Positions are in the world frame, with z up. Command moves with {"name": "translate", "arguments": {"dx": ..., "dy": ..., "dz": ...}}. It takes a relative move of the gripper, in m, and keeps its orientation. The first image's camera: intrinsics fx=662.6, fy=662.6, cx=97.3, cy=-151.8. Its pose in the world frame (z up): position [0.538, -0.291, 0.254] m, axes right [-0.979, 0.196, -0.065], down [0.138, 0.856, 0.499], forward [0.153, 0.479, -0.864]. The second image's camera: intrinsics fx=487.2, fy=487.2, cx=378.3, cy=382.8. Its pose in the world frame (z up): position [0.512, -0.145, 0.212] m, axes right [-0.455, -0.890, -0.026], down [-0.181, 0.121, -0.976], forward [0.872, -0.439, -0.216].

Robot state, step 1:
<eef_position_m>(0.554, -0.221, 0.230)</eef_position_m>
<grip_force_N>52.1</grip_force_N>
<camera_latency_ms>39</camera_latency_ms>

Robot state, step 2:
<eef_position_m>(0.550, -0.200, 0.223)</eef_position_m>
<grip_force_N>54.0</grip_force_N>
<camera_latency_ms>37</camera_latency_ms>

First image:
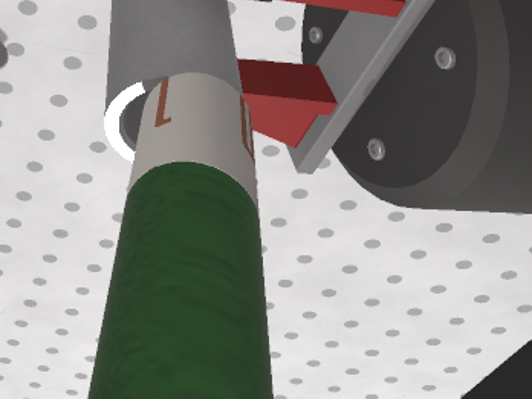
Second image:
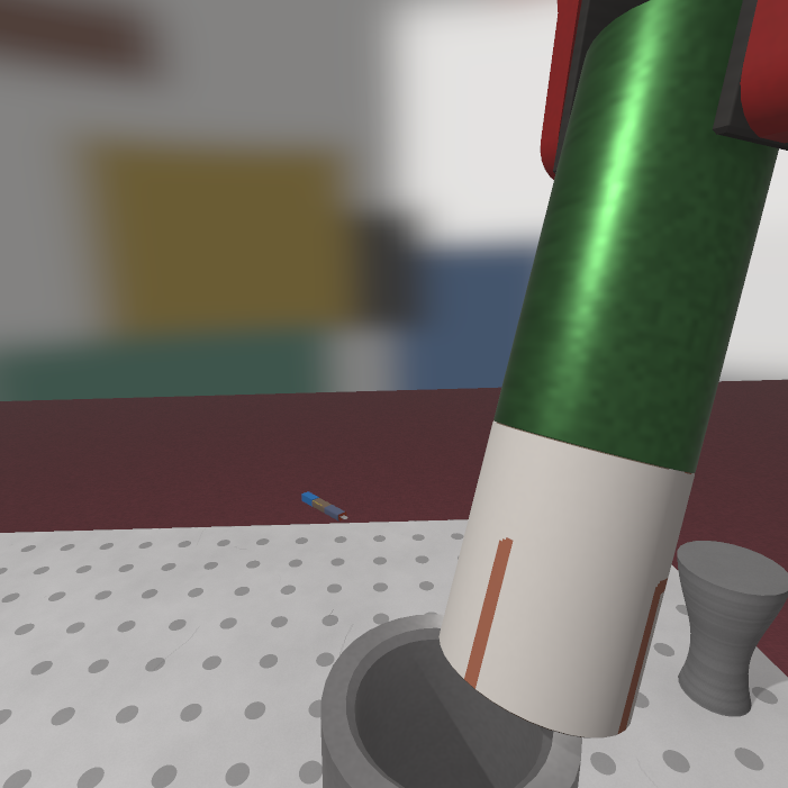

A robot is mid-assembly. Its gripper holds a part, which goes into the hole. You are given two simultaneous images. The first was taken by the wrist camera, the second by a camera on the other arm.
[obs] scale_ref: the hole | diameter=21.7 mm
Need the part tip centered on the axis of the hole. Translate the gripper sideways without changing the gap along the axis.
{"name": "translate", "arguments": {"dx": 0.005, "dy": 0.008, "dz": 0.000}}
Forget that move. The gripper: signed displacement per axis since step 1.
(-0.004, 0.021, -0.007)
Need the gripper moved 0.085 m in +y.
{"name": "translate", "arguments": {"dx": 0.000, "dy": 0.085, "dz": 0.000}}
